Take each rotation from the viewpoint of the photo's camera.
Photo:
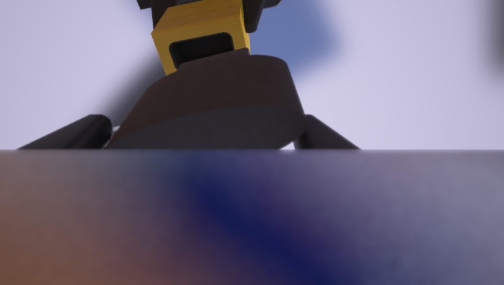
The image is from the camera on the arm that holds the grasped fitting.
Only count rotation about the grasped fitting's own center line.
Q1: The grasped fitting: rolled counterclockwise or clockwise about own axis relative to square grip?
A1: Counterclockwise
